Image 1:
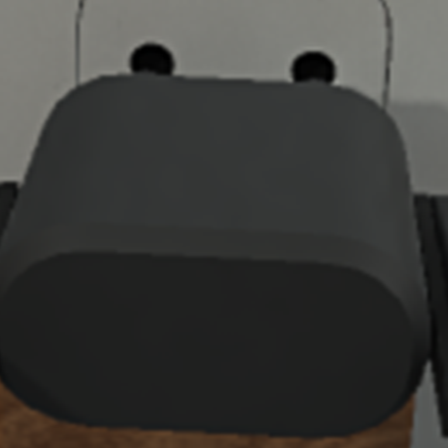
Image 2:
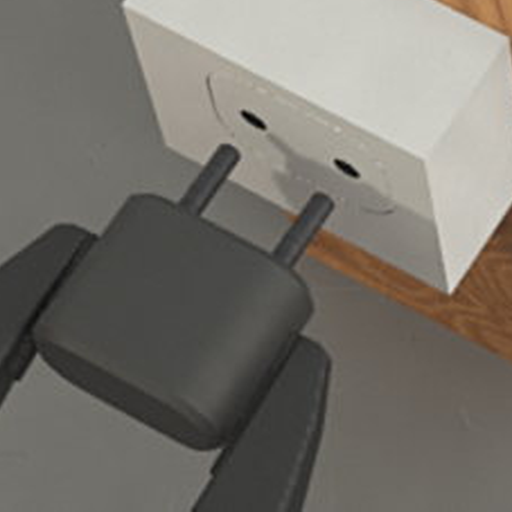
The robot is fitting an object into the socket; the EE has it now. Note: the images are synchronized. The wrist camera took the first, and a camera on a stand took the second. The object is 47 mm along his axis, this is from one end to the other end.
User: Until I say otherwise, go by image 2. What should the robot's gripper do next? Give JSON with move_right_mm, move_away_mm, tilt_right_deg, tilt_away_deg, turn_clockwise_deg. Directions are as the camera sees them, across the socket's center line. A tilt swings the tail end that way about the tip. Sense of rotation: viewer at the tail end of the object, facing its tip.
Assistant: {"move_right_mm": 0.1, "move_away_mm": 0.3, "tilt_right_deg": 0, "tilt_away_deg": 0, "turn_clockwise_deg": 0}
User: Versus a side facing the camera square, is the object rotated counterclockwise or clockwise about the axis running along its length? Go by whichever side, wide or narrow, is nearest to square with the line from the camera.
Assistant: counterclockwise
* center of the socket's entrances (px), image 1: (232, 67)
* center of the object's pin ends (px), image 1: (230, 90)
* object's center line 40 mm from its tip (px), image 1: (209, 295)
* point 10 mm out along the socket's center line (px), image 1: (228, 106)
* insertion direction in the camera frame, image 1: [0.03, -0.34, 0.94]
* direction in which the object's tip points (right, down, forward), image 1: [0.03, -0.34, 0.94]
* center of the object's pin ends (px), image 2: (278, 173)
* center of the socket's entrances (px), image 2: (300, 144)
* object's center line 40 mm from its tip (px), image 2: (145, 361)
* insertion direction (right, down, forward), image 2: [0.50, -0.75, 0.44]
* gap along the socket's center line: 7 mm
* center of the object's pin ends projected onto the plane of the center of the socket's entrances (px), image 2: (299, 143)
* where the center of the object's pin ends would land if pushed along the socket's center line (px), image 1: (232, 65)
